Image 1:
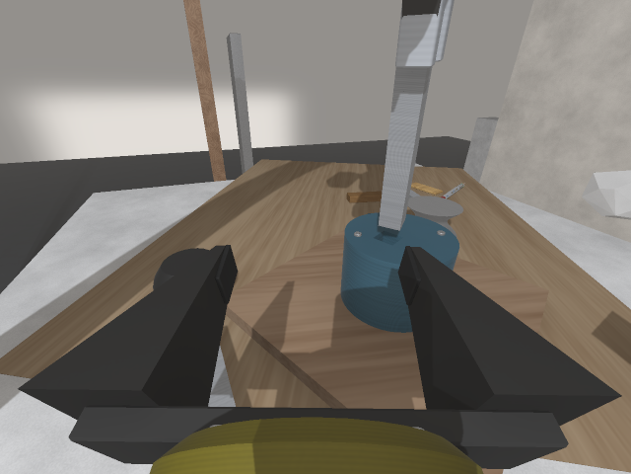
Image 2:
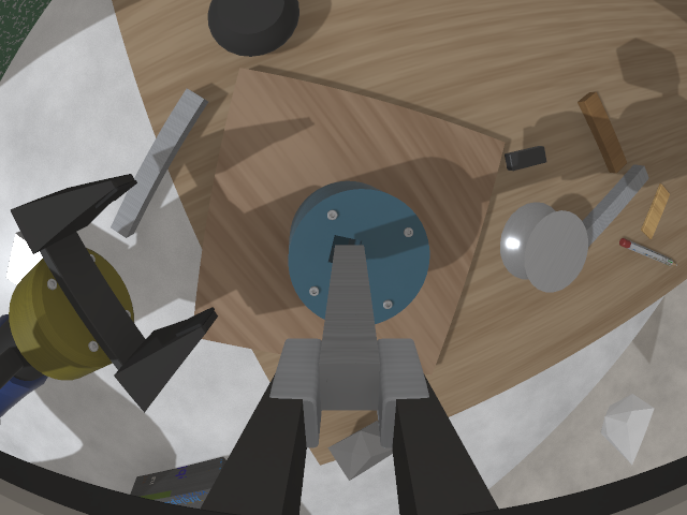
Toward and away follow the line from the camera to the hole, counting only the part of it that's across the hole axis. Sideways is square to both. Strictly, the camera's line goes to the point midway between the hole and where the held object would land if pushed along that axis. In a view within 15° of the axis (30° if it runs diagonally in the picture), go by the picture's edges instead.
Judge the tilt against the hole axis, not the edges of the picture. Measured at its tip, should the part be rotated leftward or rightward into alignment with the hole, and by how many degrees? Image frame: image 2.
Leftward, 8°
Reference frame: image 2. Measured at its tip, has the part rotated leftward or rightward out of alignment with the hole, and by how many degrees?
Rightward, 8°
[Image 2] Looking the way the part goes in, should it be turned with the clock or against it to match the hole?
With it
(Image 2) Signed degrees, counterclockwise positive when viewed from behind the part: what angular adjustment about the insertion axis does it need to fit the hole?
-14
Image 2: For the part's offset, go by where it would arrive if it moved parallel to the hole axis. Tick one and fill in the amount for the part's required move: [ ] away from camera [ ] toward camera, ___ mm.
Toward camera, 0.9 mm
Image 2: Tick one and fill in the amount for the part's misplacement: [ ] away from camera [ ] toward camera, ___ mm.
Away from camera, 0.9 mm
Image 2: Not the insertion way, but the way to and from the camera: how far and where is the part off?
0.9 mm too far from the camera
